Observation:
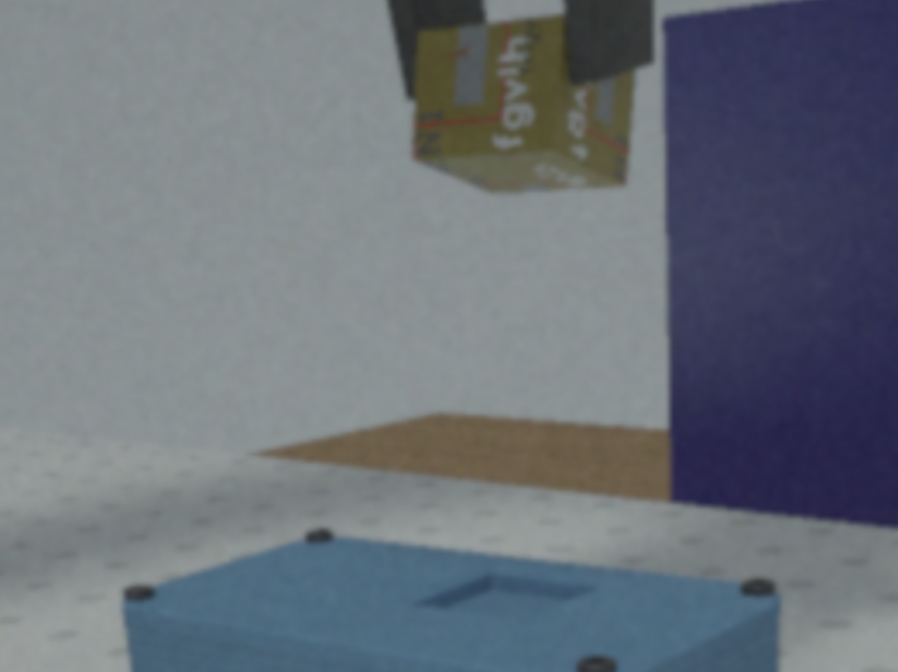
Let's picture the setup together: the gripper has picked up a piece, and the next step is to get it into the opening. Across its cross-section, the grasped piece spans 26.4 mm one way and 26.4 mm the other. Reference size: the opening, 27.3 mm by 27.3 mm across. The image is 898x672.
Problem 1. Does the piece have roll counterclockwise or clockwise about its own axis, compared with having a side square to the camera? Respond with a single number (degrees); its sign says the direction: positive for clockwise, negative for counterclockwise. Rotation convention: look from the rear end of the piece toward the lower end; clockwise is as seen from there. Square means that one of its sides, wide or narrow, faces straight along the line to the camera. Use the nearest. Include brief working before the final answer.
Across its lower end, its midline runs from (453, 178) to (591, 169)
Square to the camera, that would run from (441, 169) to (600, 179)
So it's rolled about 30° clockwise
Answer: 30

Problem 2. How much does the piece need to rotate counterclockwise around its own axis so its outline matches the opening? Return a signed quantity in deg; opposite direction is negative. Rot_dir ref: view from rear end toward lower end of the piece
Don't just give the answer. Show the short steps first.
Across its lower end, its midline runs from (453, 178) to (591, 169)
Matched to the opening, that would run from (458, 180) to (587, 167)
So it's rolled about 7° counterclockwise
Answer: -7

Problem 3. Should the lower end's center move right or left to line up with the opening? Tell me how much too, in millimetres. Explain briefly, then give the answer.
Lower end at (520, 174), opening at (504, 589)
Gap along the axis ≈ 71.7 mm
Pushed straight in, it lands at (540, 594)
Its miss has a component of 35.5 px right
Scale that way ≈ 5.46 px/mm
Offset = 35.5 / 5.46 = 6.5 mm
Answer: 6.5 mm left

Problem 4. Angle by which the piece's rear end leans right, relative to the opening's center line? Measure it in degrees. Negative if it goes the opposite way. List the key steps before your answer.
Lower end at (520, 174)
20 mm back along its center line: (529, 46)
If it were straight, that would be at (514, 41)
The difference has a component of 15.5 px right
At about 6.17 px/mm, that's 15.5 / 6.17 = 2.5 mm
Its rear end leans asin(2.5 / 20) = 7° that way, so its lower end points left
Answer: 7

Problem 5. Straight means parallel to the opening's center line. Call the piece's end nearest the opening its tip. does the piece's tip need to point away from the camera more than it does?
yes

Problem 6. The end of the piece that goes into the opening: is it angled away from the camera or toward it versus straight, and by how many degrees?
Toward the camera, 13°

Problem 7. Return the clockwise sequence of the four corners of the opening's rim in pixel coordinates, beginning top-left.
(400, 599), (490, 565), (607, 580), (520, 616)

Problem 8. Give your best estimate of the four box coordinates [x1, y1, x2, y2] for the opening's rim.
[400, 565, 607, 616]

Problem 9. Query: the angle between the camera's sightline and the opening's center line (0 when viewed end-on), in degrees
75

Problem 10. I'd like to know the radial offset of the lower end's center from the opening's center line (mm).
8.1

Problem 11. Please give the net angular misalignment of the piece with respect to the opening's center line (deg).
15
